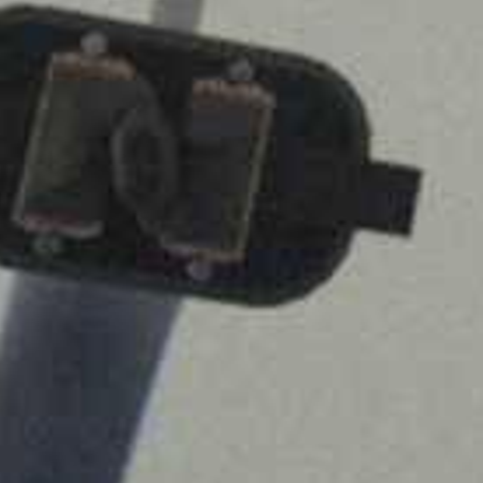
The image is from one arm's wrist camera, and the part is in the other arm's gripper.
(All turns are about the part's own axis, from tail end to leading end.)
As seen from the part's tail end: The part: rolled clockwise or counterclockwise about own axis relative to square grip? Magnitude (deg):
Clockwise, 17°
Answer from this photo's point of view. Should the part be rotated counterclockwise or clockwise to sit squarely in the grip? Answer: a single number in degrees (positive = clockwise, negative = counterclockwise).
17
